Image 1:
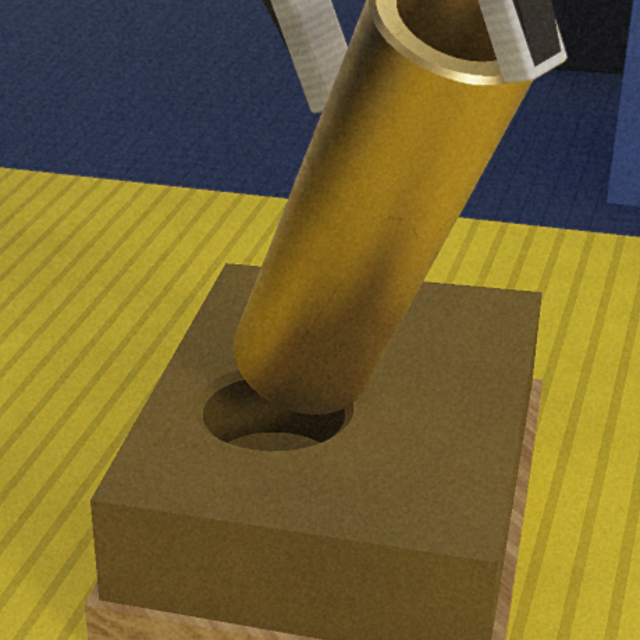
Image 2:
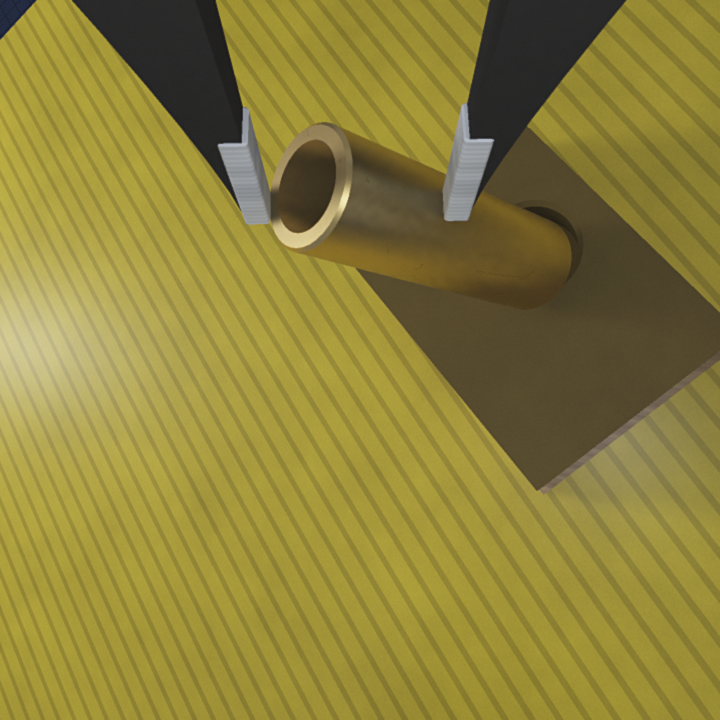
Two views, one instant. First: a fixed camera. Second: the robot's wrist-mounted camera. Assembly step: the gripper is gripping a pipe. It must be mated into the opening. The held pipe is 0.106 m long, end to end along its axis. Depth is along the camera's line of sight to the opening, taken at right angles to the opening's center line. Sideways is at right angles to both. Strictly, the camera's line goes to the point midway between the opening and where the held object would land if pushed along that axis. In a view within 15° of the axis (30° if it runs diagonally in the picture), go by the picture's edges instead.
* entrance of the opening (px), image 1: [273, 406]
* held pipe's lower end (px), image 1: [301, 356]
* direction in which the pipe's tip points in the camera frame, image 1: [-0.16, 0.58, 0.80]
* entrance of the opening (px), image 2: [530, 248]
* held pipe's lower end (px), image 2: [529, 264]
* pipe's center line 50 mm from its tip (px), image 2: [443, 234]
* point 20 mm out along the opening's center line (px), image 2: [524, 233]
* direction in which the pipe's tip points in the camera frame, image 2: [0.73, 0.09, 0.68]
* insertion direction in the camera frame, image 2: [0.36, 0.11, 0.93]
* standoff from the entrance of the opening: 10.7 mm
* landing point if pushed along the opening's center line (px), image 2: [532, 270]
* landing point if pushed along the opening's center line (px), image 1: [301, 393]
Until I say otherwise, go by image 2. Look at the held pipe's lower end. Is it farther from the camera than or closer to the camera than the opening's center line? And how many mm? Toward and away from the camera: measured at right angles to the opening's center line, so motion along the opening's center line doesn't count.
closer, 8.6 mm
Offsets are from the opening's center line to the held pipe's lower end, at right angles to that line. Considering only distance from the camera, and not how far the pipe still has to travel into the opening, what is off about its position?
It is too close to the camera
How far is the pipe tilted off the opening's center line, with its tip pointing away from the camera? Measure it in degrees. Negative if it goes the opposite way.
-10
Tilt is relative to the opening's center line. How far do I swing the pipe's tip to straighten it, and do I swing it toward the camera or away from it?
10°, away from the camera
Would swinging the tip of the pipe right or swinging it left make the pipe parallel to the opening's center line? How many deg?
left, 24°
